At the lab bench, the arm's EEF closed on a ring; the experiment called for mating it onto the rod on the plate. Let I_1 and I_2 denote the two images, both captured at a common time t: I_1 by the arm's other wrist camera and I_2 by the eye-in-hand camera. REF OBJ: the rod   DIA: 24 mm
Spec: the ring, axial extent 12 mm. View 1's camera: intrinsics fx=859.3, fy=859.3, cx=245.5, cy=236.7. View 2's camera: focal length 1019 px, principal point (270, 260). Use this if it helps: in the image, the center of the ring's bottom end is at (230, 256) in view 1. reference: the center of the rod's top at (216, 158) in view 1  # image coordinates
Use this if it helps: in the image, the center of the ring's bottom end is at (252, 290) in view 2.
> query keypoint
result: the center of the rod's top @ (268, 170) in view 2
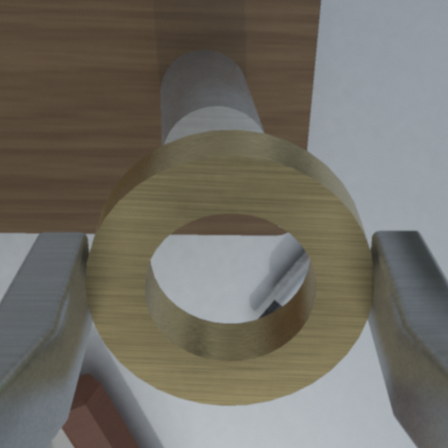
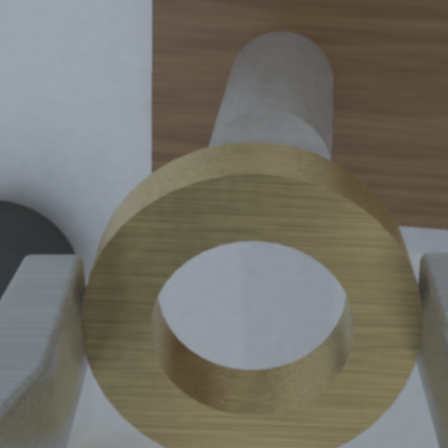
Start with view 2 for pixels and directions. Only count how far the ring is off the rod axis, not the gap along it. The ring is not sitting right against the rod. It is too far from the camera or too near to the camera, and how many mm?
Too near to the camera, by 1 mm.
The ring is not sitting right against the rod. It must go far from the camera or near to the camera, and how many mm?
Far from the camera, by 1 mm.
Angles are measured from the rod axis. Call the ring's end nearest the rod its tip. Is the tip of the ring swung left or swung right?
It's swung left.
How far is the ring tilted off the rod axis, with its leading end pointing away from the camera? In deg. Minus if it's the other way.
2
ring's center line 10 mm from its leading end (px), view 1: (230, 285)
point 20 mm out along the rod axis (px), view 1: (222, 193)
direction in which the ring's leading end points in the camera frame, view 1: [-0.02, -0.46, 0.89]
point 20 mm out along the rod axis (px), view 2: (260, 217)
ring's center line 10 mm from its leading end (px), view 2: (252, 325)
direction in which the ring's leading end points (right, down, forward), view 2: [-0.02, -0.46, 0.89]
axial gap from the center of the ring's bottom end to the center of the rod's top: 0.046 m
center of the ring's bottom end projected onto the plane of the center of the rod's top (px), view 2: (270, 166)
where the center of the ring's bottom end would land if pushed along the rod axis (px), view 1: (213, 161)
